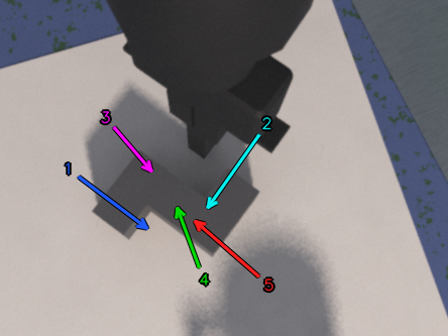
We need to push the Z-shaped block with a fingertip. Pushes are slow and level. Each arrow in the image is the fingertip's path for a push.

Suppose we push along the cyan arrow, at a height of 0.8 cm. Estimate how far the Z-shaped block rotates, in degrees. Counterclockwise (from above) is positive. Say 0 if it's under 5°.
-19
